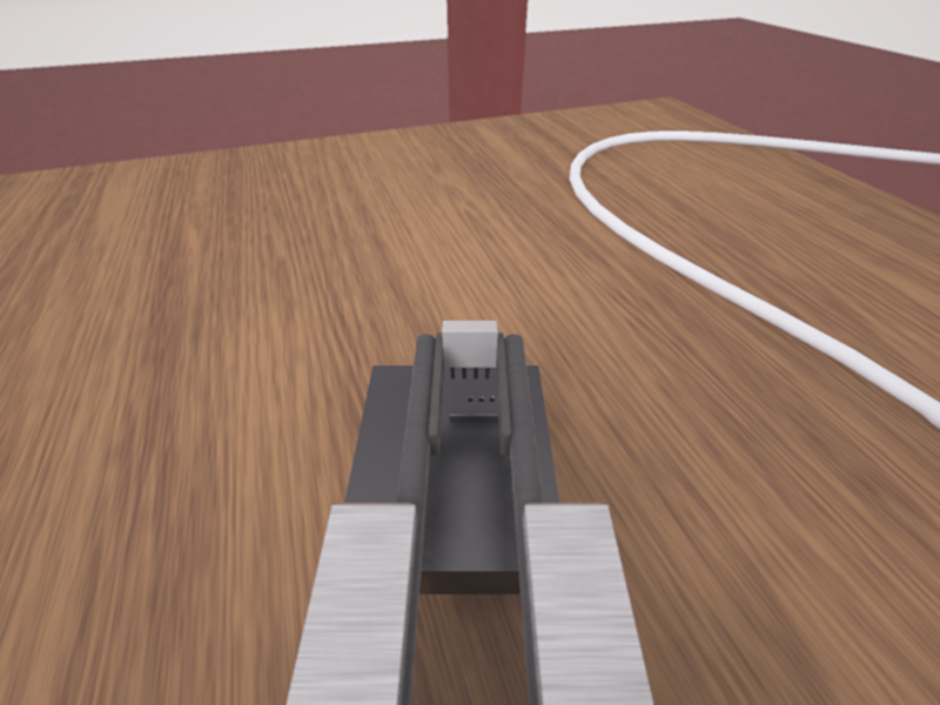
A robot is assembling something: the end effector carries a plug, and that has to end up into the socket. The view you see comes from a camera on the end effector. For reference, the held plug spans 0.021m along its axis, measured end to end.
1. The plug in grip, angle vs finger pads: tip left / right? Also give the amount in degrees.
0 degrees
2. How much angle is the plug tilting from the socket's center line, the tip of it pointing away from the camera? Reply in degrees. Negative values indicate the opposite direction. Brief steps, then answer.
If it were straight, the plug would be seen about 44° from end-on
It's seen about 42° from end-on
Its tail end leans 44 - 42 = 2° towards the camera, so its tip points away from the camera
So: 2
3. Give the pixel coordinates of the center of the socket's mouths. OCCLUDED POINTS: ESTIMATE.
(486, 399)
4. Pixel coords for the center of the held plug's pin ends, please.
(469, 377)
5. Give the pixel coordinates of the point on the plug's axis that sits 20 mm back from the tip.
(470, 328)
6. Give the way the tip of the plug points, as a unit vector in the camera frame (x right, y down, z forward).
[0.00, 0.71, 0.71]
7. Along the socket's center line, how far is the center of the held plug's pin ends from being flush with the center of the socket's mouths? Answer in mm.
9.2 mm
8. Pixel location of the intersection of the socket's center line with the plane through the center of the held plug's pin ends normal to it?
(487, 379)
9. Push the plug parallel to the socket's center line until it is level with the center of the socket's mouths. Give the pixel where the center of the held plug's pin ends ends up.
(469, 397)
